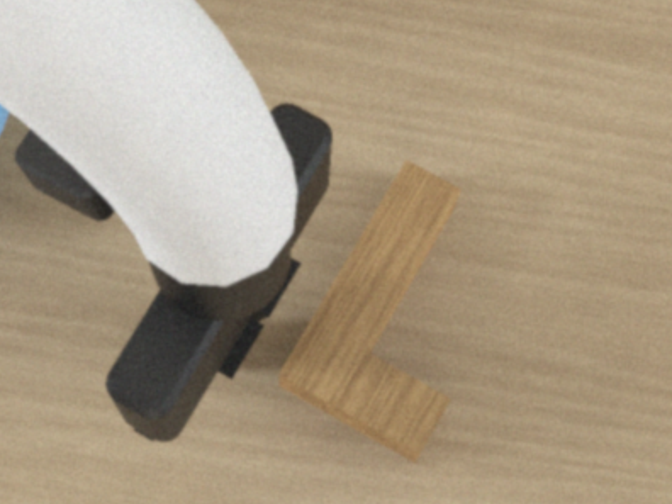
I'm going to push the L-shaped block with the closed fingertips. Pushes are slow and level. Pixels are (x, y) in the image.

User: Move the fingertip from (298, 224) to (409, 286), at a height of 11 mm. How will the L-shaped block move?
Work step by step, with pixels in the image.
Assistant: In the image, it goes mostly right.
The center of mass is at (375, 320).
The push's line passes above the center of mass.
Pushing right, above the center of mass, turns it clockwise.
Answer: It slides, and turns clockwise by about 25° (seen from above).
